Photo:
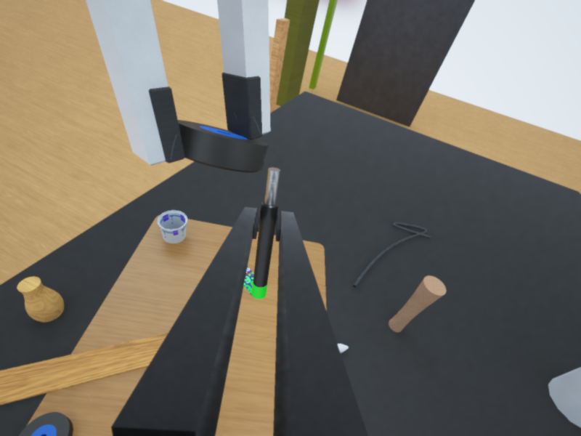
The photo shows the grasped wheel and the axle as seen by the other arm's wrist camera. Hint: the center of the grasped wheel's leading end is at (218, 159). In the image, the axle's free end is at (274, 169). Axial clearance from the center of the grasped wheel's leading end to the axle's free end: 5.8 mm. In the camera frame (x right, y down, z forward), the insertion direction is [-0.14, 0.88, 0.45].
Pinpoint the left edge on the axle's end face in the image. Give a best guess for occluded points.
(268, 168)
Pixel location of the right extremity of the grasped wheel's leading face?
(262, 170)
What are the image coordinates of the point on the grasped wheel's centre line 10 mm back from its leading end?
(223, 135)
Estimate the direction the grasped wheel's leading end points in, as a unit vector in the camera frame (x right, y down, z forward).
[-0.27, 0.92, 0.30]
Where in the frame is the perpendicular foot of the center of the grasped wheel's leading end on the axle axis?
(275, 157)
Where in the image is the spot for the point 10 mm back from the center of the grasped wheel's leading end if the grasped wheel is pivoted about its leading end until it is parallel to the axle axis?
(219, 134)
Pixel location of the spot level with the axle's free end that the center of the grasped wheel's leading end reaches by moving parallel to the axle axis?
(218, 172)
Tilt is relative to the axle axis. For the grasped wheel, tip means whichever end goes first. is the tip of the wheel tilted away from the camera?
no
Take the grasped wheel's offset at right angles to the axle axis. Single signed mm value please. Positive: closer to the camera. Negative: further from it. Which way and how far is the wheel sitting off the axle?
12.7
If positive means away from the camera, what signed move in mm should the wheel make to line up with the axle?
+12.7 mm
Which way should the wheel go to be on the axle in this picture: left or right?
right
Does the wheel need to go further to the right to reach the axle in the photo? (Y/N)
Y
